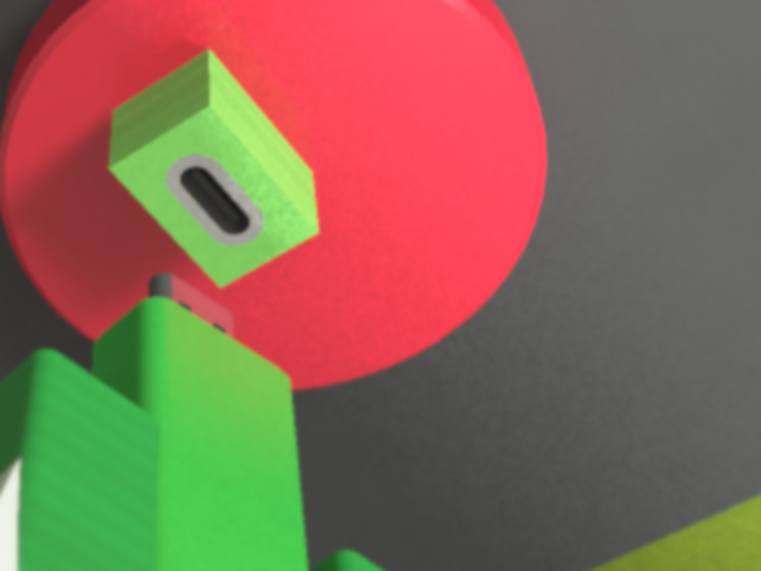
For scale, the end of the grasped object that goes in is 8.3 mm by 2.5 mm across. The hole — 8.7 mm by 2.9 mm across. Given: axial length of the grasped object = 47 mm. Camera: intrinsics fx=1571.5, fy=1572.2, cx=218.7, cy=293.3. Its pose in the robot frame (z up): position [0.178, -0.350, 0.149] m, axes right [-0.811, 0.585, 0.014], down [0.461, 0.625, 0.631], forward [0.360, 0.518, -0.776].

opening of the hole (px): (215, 200)
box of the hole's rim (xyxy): [179, 166, 250, 234]
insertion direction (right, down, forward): [-0.01, -0.63, 0.78]
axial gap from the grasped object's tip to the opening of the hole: 15.6 mm
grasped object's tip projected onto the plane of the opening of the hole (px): (191, 187)
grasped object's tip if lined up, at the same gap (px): (217, 312)

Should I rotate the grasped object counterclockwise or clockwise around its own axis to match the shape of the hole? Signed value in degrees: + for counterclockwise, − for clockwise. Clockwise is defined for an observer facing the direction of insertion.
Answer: -12

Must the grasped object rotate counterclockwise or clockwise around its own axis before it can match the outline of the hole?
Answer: clockwise

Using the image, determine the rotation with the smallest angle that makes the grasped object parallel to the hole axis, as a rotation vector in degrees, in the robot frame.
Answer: [4, -1, 0]

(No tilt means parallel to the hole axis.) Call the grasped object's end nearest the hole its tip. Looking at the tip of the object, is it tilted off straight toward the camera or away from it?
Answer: Toward

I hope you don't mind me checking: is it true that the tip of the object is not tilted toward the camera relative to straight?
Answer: No

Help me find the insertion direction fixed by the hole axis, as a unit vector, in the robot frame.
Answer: [0.00, 0.00, -1.00]

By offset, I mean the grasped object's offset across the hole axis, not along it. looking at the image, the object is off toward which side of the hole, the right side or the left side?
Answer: the left side

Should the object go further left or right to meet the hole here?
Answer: right

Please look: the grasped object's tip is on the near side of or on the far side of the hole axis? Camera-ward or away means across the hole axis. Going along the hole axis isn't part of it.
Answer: near side

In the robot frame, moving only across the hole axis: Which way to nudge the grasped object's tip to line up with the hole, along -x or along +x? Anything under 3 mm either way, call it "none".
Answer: none
